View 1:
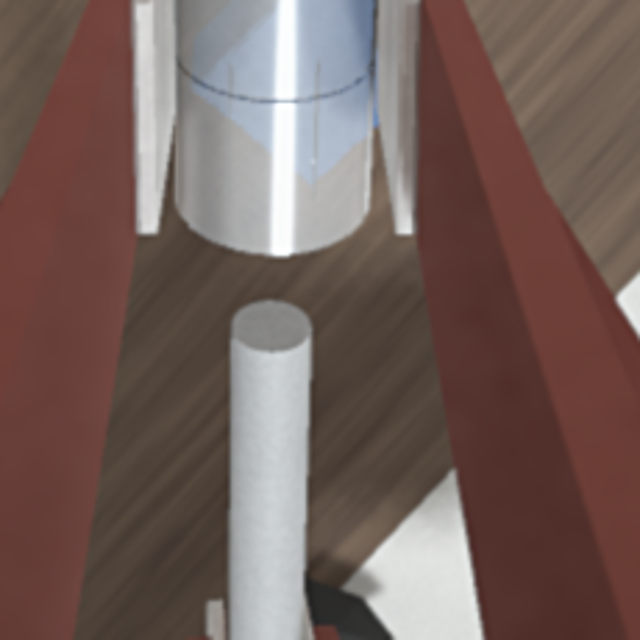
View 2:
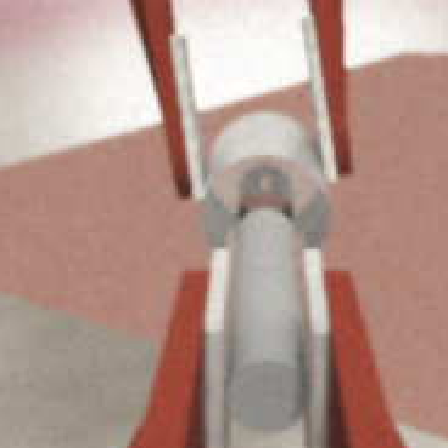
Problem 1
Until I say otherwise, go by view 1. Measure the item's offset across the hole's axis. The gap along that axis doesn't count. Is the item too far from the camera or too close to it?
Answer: Too close to the camera, by 1.2 mm.

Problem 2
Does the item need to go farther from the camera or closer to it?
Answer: Farther from the camera, by 1.2 mm.
